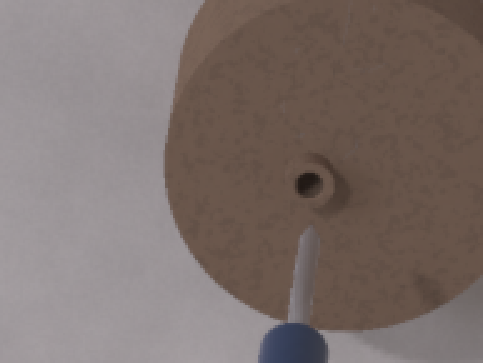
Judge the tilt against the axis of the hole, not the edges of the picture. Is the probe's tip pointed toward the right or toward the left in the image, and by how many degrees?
Toward the right, 4°
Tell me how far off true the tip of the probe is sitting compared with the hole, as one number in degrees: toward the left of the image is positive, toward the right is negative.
-4°
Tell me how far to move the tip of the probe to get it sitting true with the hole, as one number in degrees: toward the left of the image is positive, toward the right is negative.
4°
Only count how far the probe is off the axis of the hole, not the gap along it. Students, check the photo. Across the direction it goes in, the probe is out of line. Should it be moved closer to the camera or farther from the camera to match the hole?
Farther
